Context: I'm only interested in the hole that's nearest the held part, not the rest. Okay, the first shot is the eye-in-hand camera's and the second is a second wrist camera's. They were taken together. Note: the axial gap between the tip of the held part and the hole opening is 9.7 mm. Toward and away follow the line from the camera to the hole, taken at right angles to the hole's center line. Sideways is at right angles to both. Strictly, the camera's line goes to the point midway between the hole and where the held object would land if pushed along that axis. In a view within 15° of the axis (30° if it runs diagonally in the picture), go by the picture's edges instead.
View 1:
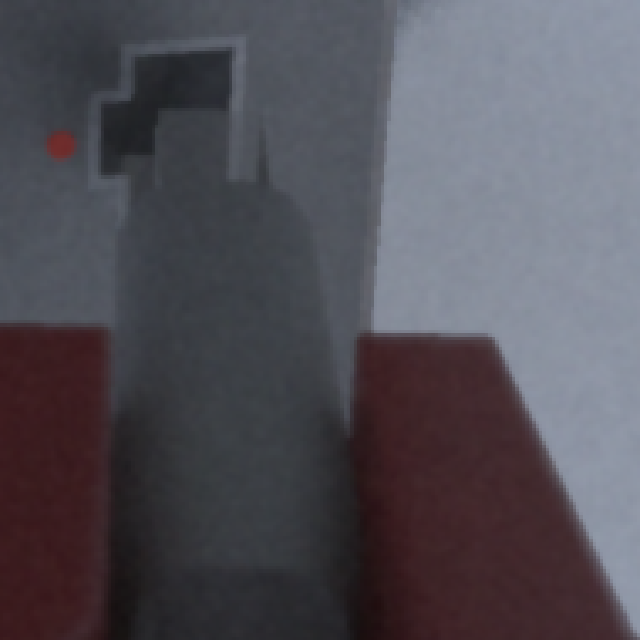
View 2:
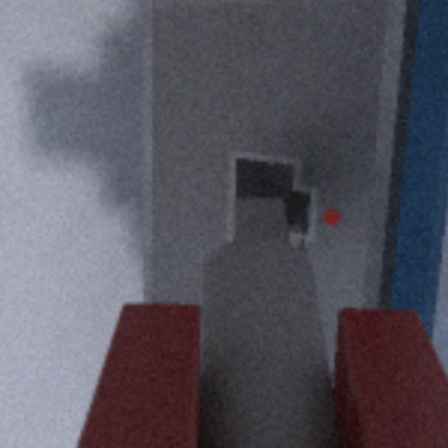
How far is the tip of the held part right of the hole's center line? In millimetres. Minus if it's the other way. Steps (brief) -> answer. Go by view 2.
Tip at (252, 243), hole at (263, 207)
Gap along the axis ≈ 9.7 mm
Pushed straight in, it lands at (272, 210)
Its miss has a component of 9.8 px right
Scale that way ≈ 8.16 px/mm
Offset = 9.8 / 8.16 = 1.2 mm
So: 1.2

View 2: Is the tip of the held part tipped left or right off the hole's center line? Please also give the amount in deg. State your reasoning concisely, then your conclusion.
Tip at (252, 243)
30 mm back along its center line: (261, 385)
If it were straight, that would be at (173, 376)
The difference has a component of 79.5 px right
At about 10.73 px/mm, that's 79.5 / 10.73 = 7.4 mm
Its rear end leans asin(7.4 / 30) = 14° that way, so its tip points left
So: left, 14°
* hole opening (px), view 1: (180, 133)
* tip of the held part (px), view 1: (206, 190)
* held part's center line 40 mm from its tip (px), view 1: (228, 547)
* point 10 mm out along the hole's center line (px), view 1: (225, 193)
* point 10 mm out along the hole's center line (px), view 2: (242, 240)
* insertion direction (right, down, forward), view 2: [0.30, -0.39, 0.87]
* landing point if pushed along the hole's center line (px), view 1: (163, 131)
